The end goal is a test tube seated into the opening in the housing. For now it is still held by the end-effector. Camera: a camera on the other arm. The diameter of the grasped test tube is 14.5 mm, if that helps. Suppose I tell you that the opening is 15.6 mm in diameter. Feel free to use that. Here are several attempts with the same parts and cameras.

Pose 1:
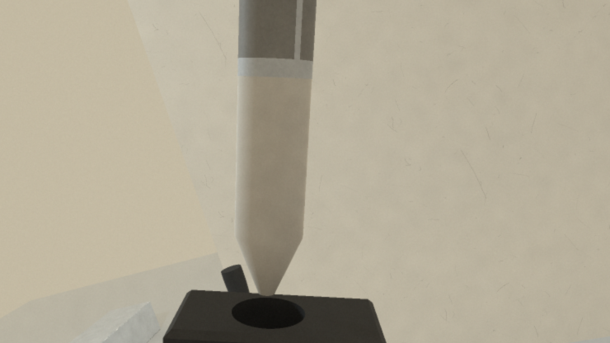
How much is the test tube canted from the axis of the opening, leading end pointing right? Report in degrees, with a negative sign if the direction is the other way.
0

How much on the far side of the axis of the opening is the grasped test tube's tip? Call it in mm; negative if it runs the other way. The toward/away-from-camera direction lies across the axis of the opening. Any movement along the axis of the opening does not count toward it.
3.9

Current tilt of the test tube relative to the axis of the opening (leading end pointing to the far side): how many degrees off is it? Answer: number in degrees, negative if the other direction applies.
0

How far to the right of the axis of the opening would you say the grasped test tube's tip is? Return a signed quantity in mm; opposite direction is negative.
-0.6

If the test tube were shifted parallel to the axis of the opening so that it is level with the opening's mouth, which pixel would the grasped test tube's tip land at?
(266, 304)

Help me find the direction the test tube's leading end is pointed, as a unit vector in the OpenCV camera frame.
[-0.04, 0.97, 0.26]

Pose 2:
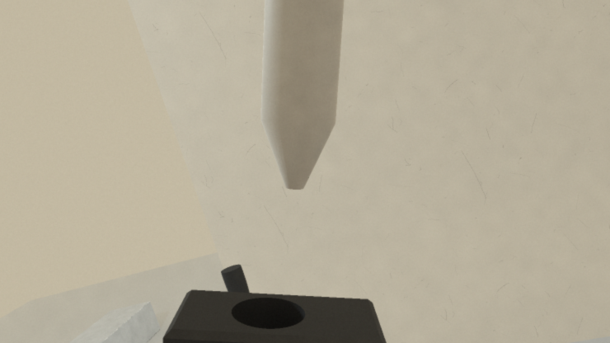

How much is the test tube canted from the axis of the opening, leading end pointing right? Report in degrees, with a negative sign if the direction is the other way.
0

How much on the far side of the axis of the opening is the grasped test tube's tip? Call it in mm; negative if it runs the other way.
0.6

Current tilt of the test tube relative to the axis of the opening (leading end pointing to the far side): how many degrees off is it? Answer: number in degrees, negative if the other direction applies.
0

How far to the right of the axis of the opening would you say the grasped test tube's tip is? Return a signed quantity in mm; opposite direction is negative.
4.2

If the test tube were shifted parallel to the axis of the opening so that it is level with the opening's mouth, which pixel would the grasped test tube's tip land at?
(288, 311)

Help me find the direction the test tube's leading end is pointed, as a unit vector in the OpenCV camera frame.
[-0.04, 0.97, 0.26]

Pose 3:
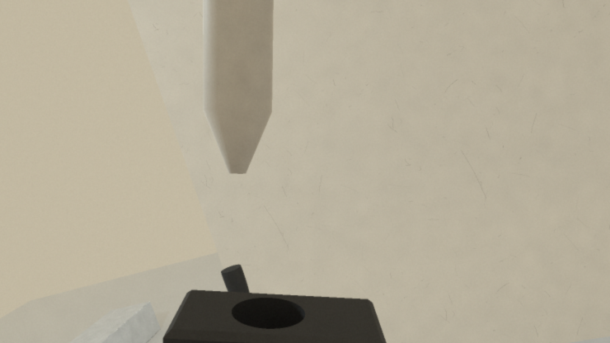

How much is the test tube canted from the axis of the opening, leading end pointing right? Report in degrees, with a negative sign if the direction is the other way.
1

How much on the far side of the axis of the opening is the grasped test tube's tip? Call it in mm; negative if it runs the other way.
9.1

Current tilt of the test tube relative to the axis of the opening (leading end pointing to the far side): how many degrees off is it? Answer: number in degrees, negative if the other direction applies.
-8

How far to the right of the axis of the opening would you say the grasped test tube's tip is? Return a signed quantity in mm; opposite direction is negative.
-7.5

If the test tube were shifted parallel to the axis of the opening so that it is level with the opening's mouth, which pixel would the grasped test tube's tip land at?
(234, 294)

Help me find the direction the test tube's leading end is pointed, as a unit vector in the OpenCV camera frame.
[-0.02, 0.99, 0.13]

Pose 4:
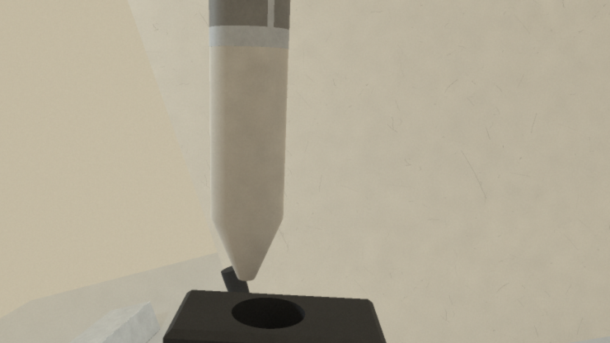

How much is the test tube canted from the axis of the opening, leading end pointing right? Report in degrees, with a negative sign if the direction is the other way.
1

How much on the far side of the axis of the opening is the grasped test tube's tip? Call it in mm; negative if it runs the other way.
-0.4

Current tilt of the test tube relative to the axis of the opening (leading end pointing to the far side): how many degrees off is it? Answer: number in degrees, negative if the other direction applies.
1

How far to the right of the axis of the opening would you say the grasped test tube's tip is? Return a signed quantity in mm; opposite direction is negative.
-4.8

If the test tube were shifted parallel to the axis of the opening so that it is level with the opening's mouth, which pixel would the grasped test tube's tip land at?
(245, 312)

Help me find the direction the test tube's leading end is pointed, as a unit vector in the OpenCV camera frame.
[-0.03, 0.96, 0.27]
